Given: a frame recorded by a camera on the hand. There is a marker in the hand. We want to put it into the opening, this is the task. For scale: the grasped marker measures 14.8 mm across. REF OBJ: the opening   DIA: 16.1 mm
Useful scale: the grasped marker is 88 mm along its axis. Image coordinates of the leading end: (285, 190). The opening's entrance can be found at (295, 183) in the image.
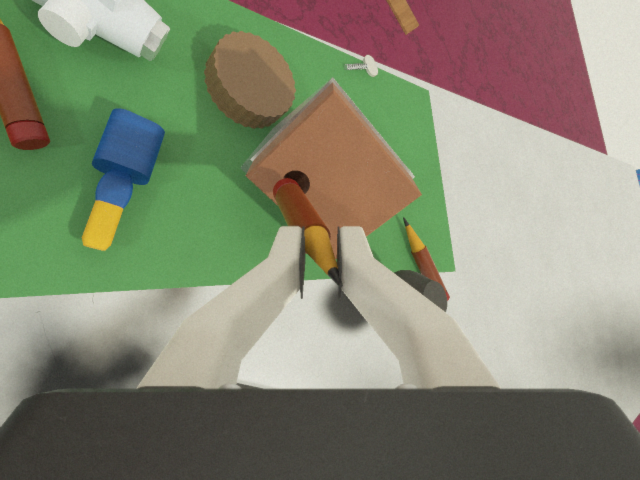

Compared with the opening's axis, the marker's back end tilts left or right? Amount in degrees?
17° right
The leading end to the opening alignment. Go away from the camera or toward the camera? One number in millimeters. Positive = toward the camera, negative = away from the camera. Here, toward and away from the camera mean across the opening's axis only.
1
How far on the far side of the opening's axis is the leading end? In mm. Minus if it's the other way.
1
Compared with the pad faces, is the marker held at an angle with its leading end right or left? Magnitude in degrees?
18° left
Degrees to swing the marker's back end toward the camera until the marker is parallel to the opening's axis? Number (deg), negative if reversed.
-4
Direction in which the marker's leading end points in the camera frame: [-0.30, -0.49, 0.82]
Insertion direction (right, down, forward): [0.00, -0.51, 0.86]
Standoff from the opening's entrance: 10 mm
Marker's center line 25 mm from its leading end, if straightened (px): (281, 210)
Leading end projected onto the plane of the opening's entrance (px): (287, 183)
